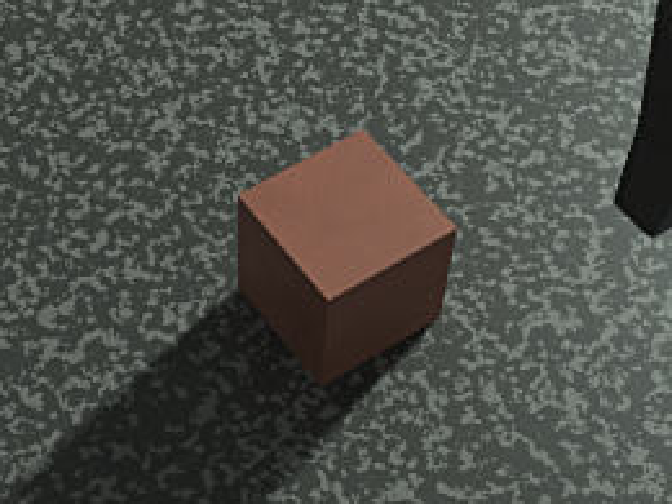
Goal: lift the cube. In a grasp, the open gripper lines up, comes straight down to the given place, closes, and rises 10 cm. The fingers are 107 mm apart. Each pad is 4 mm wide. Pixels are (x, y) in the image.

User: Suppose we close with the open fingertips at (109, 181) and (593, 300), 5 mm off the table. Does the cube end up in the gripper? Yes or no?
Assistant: No
